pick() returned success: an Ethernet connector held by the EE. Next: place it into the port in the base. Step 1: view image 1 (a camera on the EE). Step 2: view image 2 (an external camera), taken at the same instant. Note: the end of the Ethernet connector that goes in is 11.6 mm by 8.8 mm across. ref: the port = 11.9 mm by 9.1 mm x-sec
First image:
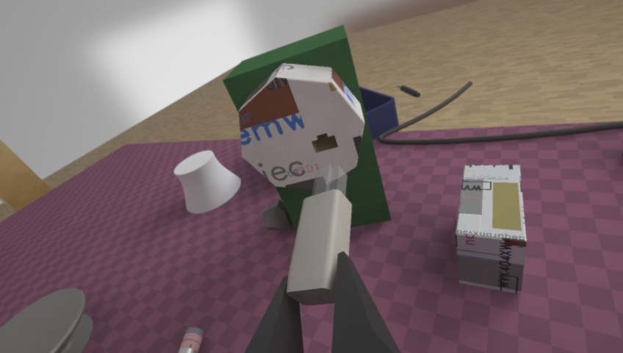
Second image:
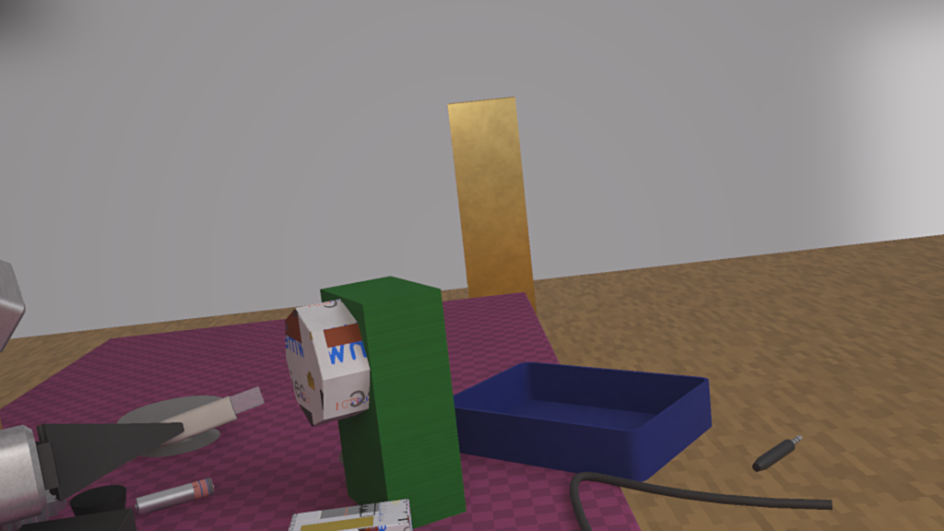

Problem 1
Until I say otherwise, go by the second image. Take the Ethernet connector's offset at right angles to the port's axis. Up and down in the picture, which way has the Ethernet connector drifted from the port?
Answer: Down
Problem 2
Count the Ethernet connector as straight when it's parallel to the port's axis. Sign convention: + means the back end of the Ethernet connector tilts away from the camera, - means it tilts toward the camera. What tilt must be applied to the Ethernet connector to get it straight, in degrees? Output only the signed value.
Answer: -12
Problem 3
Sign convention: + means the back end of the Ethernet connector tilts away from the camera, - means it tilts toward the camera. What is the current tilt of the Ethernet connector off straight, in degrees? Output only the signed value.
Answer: +12
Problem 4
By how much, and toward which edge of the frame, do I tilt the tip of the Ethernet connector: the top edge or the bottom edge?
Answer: 8° toward the bottom edge
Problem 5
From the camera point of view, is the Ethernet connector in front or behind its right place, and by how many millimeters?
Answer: In front, 3 mm
